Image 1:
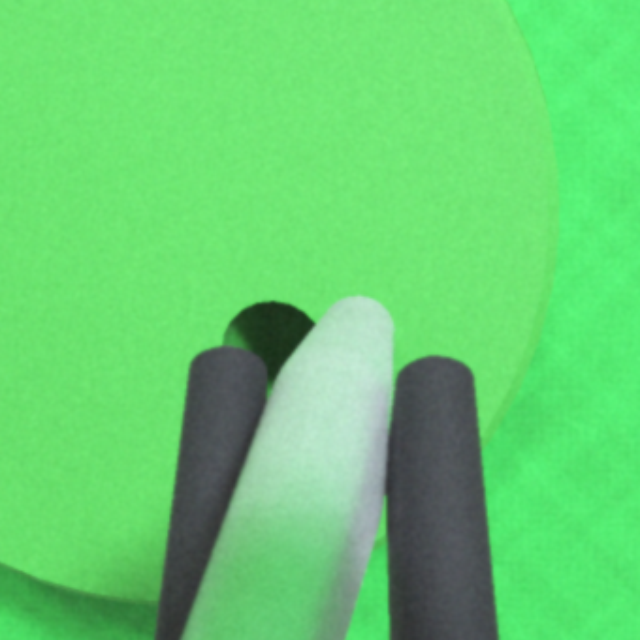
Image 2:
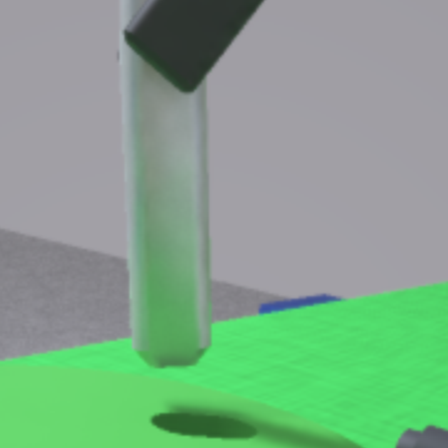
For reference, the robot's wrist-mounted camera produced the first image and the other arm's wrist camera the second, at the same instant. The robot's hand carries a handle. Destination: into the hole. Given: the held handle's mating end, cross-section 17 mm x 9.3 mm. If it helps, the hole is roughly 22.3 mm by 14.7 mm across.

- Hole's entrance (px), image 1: (273, 379)
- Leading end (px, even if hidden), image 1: (357, 359)
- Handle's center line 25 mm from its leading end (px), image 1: (348, 386)
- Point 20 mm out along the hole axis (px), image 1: (241, 424)
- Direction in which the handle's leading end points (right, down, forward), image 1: [0.10, -0.03, 0.99]
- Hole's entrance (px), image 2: (204, 425)
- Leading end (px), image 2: (172, 364)
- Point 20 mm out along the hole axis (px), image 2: (218, 330)
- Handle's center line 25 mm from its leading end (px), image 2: (168, 244)
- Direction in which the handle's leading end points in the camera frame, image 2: [0.03, 0.96, 0.27]
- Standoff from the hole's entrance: 8.8 mm
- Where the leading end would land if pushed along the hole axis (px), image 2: (167, 404)
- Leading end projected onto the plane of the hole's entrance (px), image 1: (365, 342)
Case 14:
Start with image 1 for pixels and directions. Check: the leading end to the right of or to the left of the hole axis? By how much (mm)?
12.7 mm right
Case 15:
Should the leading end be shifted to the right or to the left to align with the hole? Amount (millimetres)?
12.7 mm left
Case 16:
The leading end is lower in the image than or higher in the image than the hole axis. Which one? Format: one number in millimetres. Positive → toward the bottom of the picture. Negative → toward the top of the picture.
-5.9
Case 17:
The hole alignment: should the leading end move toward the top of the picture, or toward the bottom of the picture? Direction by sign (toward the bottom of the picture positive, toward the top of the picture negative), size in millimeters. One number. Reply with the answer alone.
5.9
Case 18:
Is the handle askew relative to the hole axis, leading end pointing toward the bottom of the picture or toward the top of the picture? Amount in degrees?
8.6 degrees down
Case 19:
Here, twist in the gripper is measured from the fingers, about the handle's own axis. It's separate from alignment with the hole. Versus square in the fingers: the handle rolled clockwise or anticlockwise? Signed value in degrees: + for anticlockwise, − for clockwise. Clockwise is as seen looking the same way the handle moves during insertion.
-0.1
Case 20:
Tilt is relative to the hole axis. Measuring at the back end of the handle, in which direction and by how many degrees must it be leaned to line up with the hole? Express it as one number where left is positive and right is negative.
+5.3°
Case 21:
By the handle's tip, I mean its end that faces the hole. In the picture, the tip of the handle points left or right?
left
